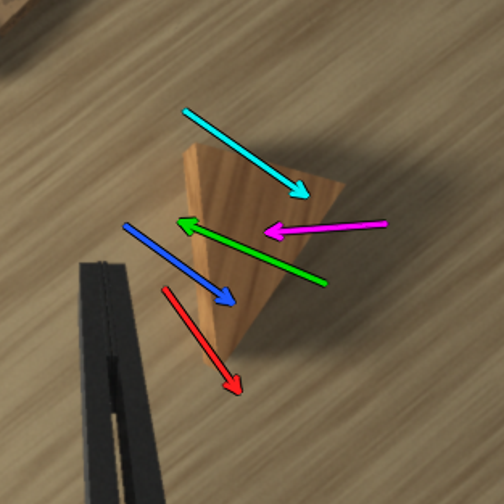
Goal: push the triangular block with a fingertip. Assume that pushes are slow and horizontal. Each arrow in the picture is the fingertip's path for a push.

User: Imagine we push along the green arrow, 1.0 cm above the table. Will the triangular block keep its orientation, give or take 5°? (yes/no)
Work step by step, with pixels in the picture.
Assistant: The push goes from [324, 283] to [180, 221].
In the picture, it goes mostly left.
The center of mass is at [244, 232].
The push's line passes below the center of mass.
Pushing left, below the center of mass, turns it clockwise.
Answer: no
